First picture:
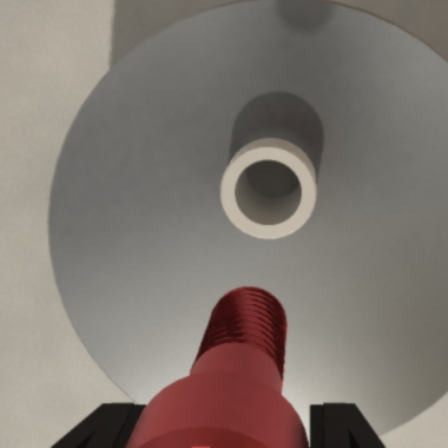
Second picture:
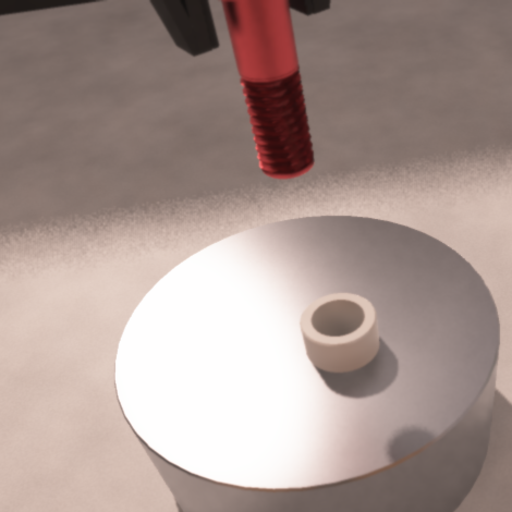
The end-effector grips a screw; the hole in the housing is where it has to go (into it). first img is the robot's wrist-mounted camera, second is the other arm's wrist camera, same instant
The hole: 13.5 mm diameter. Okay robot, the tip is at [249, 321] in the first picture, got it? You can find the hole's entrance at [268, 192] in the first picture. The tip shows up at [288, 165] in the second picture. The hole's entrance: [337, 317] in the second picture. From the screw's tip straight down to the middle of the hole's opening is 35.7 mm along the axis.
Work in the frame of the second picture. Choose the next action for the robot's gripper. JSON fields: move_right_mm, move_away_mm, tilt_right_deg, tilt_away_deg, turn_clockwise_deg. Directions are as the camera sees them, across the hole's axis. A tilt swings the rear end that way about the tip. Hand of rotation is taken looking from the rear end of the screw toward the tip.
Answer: {"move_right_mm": 4.9, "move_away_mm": -11.1, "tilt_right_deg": 0, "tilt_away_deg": 0, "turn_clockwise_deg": 0}
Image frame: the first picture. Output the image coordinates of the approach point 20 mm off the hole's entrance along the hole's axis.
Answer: [261, 218]
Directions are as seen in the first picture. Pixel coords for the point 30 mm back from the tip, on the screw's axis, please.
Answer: [225, 429]
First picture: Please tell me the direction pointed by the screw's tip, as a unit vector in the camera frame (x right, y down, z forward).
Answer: [0.00, -0.18, 0.98]
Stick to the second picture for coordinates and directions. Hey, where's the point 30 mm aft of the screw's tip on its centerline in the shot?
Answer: [257, 10]
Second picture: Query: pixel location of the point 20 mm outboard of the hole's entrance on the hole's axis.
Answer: [326, 251]
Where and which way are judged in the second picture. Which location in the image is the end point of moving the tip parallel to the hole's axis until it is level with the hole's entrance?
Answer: [313, 292]
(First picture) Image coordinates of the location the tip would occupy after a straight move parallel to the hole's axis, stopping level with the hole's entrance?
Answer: [264, 250]
